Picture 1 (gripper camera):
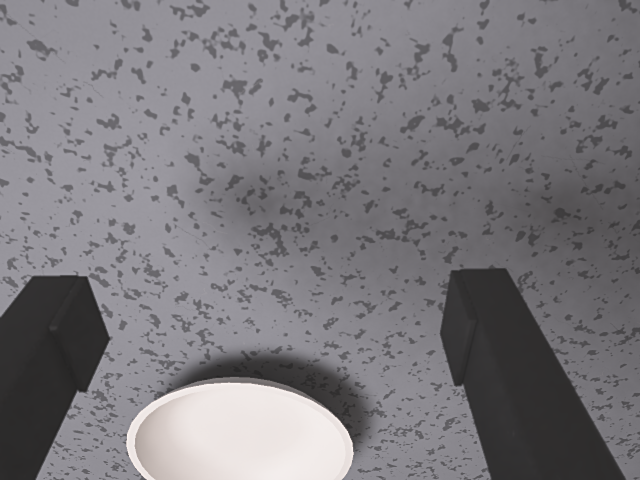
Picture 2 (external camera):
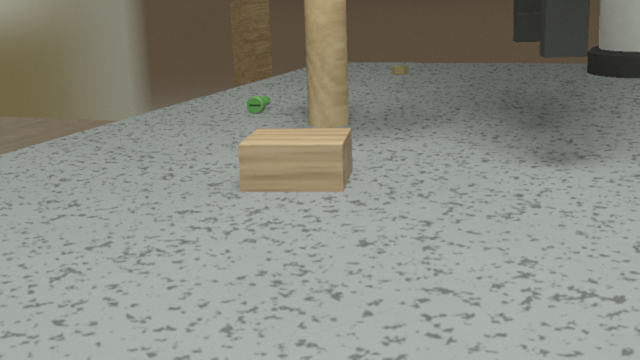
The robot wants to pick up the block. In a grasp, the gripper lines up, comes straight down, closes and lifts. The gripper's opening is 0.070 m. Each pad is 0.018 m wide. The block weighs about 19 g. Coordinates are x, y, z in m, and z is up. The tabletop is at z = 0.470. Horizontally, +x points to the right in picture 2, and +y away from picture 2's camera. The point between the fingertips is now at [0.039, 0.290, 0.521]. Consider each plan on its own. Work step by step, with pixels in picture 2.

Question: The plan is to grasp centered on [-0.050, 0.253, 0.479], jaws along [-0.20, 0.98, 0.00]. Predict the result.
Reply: Open fingertips: [340, 145] and [380, 177]
Their height above the table: 0.009 m
Way in: clear.
The fingers overlap it by 0.011 m from their tips.
They meet a corner or a slope.
That's too steep for friction to hold.
Answer: It slips out as the fingers close.

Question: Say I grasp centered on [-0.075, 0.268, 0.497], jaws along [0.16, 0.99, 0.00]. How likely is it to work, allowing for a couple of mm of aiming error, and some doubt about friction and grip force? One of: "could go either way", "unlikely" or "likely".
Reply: Open fingertips: [282, 127] and [312, 101]
Their height above the table: 0.027 m
Way in: clear.
Between the pads: nothing. They close 0.008 m short of it.
Answer: unlikely
